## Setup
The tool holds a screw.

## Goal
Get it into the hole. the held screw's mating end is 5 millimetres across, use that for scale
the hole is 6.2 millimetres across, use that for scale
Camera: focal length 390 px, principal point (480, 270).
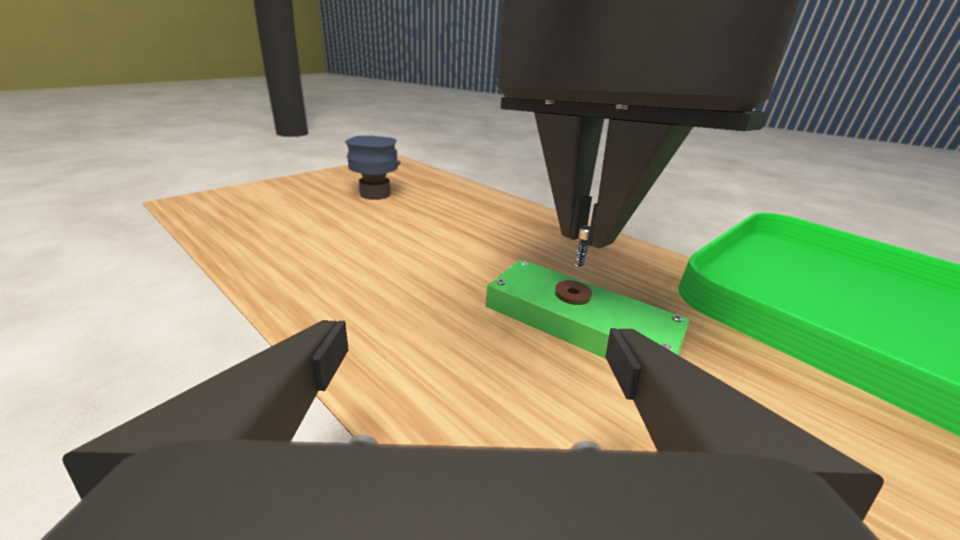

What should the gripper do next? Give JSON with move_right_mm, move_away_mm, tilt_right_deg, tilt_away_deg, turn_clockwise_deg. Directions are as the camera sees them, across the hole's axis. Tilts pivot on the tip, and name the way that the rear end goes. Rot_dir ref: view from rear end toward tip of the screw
{"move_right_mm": 0.0, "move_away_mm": 0.0, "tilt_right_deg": 0, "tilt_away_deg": 0, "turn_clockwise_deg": 0}
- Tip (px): (579, 265)
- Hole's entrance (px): (573, 289)
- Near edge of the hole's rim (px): (573, 292)
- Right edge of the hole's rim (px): (579, 291)
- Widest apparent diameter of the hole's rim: 12 px
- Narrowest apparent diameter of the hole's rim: 6 px
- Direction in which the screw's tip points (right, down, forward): [-0.07, 0.86, 0.51]
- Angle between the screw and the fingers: 6°
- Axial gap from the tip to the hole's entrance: 15.2 mm
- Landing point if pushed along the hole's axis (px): (573, 289)
